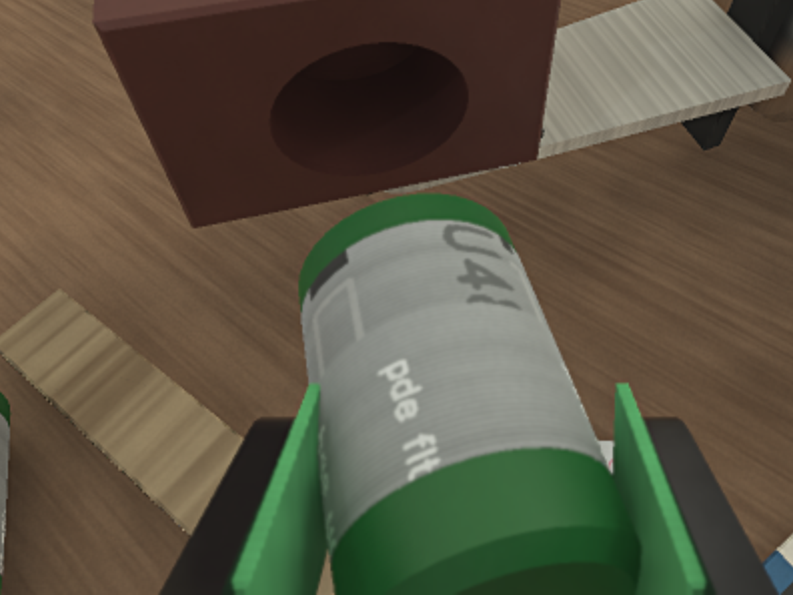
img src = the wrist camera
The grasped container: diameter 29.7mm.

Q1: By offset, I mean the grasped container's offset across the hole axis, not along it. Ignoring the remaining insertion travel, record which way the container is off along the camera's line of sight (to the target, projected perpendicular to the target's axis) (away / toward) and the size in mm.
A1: Away, 3.7 mm
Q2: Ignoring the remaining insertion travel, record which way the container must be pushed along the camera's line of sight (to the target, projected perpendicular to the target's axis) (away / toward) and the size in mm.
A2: Toward, 3.7 mm
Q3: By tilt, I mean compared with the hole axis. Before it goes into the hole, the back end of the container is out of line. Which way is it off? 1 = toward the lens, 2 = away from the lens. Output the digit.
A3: 1
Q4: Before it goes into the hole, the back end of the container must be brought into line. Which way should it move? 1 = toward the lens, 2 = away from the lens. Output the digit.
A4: 2
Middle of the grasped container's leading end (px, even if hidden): [405, 265]
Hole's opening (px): [372, 115]
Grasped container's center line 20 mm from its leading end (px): [438, 387]
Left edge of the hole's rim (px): [272, 137]
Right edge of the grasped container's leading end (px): [494, 241]
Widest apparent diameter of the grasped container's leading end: 186 px
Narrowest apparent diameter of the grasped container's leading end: 126 px
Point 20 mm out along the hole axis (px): [397, 223]
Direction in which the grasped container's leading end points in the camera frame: [-0.26, -0.58, 0.77]
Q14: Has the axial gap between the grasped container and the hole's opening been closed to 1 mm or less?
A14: No
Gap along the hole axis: 24.7 mm
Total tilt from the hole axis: 14 degrees
